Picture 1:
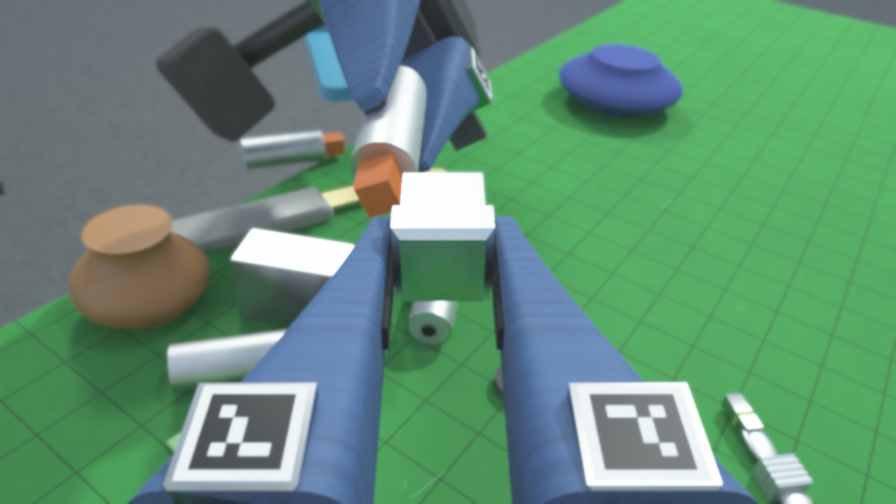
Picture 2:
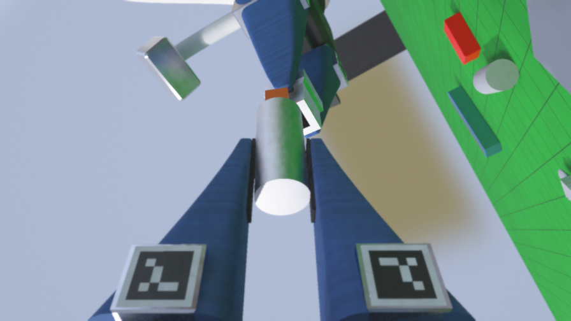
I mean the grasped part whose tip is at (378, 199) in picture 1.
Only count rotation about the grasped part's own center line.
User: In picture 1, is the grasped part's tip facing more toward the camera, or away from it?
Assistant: toward
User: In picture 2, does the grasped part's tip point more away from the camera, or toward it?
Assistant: away
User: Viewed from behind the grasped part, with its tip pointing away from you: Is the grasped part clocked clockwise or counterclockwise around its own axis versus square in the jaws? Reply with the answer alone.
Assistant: counterclockwise
